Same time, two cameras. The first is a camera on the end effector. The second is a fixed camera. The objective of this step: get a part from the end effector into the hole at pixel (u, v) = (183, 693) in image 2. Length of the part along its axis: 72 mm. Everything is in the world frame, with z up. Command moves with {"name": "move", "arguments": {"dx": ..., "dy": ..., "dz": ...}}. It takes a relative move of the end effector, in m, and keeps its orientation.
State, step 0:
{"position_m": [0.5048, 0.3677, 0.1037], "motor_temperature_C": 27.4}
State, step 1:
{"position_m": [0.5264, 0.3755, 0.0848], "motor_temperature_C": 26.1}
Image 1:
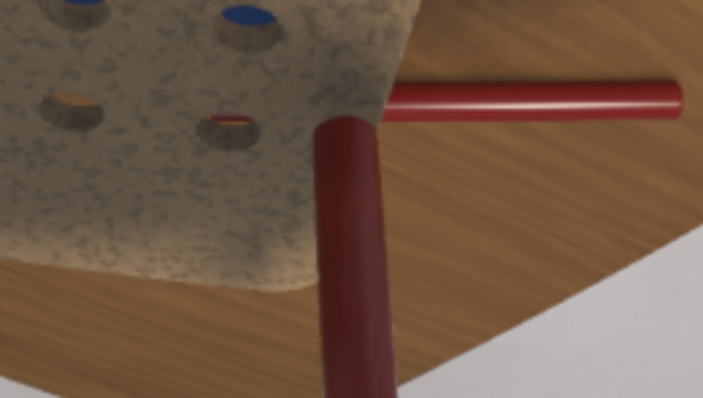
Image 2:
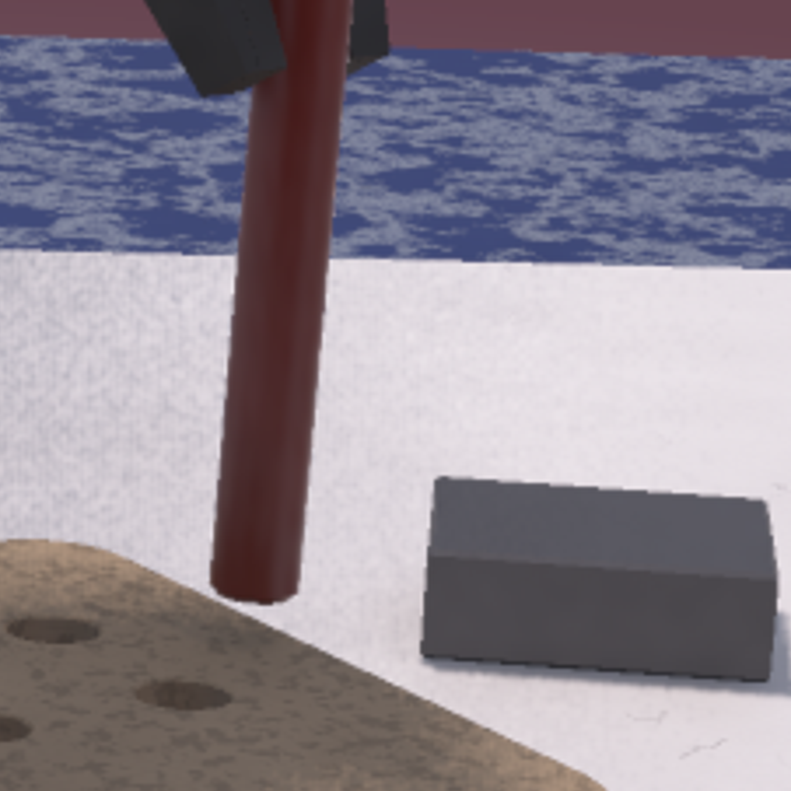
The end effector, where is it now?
[0.5264, 0.3755, 0.0848]
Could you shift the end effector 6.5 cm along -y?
{"name": "move", "arguments": {"dx": 0.0000, "dy": -0.0650, "dz": 0.0000}}
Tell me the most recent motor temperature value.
26.1 C
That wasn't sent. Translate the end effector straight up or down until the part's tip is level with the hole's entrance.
{"name": "move", "arguments": {"dx": 0.0000, "dy": 0.0000, "dz": -0.0035}}
